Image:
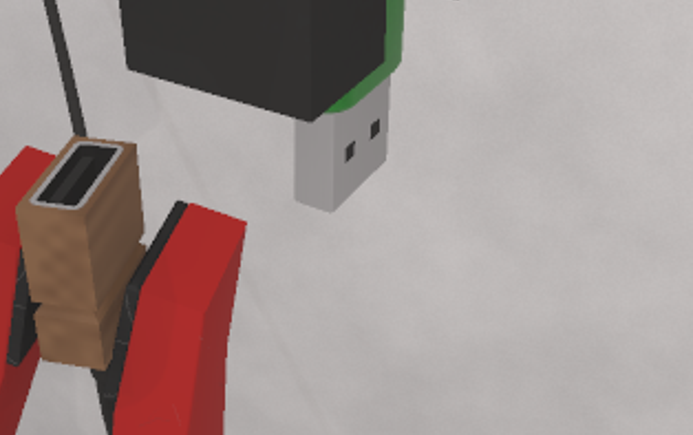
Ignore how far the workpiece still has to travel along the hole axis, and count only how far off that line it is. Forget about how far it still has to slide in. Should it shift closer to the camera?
No
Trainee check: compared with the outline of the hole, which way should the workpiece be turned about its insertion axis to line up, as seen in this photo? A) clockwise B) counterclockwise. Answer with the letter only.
B
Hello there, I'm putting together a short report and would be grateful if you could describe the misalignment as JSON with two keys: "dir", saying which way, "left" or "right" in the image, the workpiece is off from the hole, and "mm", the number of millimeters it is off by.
{"dir": "right", "mm": 28.4}
